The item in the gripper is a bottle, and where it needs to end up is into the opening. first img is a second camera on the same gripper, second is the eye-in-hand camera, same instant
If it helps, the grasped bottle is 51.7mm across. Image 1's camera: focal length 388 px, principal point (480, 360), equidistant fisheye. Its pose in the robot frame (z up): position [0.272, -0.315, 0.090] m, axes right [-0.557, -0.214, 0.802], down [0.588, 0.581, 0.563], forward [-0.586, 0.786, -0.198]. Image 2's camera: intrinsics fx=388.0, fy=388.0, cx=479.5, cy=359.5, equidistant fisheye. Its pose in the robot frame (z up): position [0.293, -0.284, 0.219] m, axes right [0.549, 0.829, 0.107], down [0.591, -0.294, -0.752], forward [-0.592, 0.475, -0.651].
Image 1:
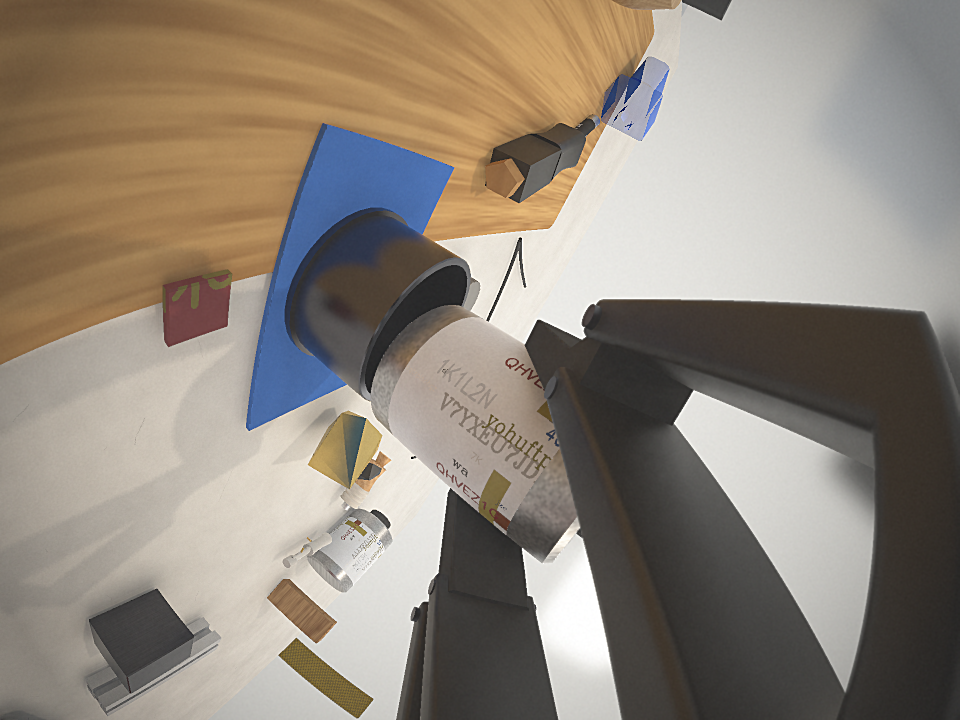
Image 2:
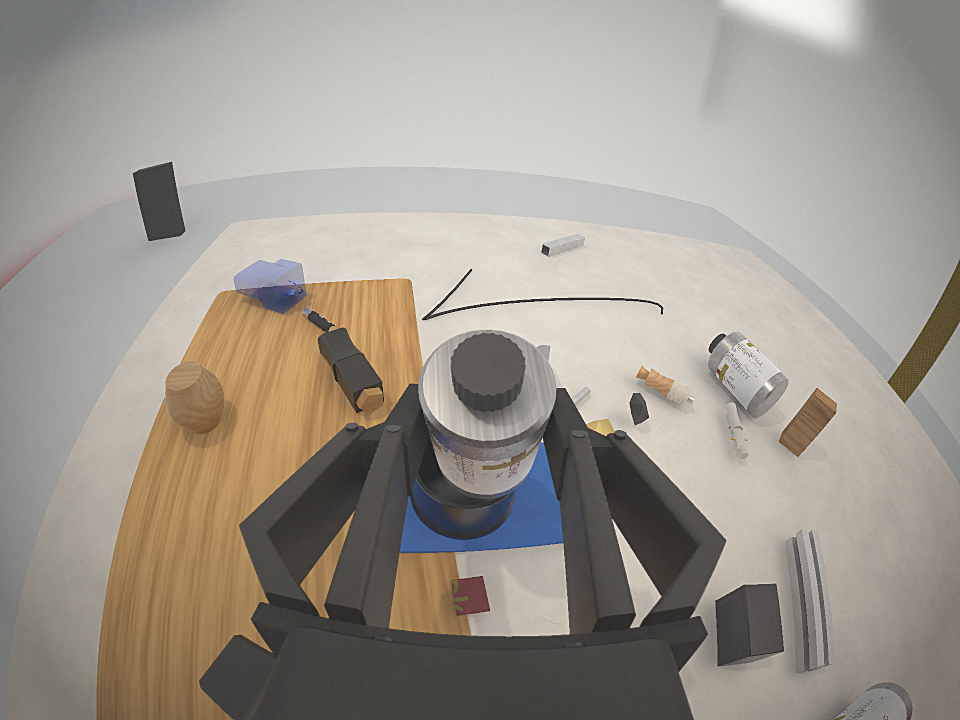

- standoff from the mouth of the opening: 8 mm

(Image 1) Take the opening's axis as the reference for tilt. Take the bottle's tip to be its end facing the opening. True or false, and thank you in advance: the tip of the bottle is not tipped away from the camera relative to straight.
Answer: False

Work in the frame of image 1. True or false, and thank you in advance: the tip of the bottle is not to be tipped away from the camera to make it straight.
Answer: True
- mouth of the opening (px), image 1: (419, 333)
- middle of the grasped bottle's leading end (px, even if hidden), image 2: (485, 453)
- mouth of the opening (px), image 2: (466, 460)
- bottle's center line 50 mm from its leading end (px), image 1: (534, 449)
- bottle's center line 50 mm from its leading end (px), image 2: (486, 412)
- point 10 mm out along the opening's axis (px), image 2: (468, 449)
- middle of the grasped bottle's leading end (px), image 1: (425, 367)
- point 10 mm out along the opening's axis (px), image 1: (441, 348)

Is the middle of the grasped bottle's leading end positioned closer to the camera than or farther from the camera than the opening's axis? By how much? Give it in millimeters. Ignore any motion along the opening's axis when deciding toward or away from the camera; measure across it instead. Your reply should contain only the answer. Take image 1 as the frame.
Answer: farther, 3 mm

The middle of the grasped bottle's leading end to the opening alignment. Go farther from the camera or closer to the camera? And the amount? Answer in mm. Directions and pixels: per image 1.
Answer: closer, 3 mm
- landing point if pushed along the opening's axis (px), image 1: (408, 354)

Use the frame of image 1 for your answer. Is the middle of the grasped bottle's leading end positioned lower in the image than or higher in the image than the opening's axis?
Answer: lower

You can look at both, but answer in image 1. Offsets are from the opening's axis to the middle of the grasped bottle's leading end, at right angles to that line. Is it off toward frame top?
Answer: No
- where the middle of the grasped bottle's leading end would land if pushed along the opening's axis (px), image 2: (483, 462)

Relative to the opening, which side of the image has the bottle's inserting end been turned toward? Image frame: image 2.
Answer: Right
